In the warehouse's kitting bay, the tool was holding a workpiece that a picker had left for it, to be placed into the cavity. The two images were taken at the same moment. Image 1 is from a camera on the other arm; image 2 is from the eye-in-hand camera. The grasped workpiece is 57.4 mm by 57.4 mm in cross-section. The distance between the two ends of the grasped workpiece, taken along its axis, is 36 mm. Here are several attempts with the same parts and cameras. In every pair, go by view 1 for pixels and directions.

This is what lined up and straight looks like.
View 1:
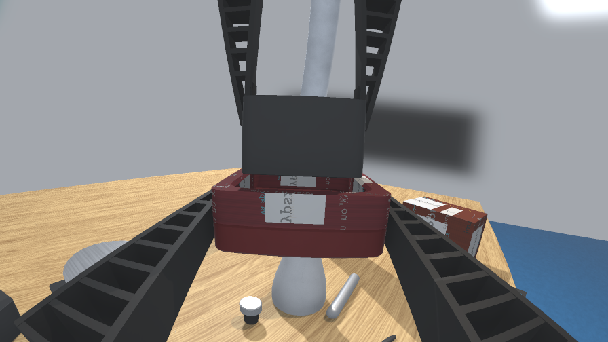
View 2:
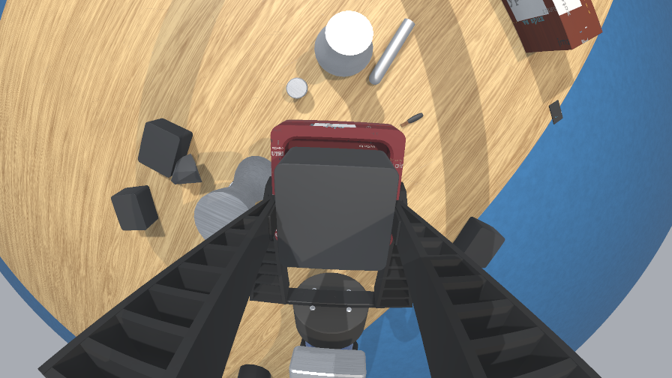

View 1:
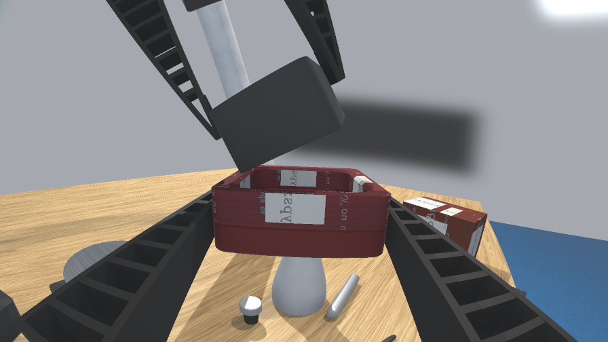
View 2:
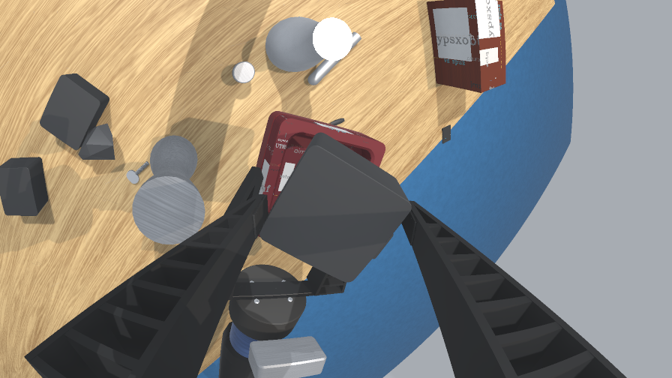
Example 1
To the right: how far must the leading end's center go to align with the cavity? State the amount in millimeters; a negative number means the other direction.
2.6

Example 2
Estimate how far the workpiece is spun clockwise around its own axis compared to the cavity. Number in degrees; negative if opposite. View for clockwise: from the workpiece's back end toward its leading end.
13

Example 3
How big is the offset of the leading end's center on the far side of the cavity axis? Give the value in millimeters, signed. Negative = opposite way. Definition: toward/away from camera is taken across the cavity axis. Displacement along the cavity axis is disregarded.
4.4

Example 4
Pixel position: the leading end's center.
(298, 141)
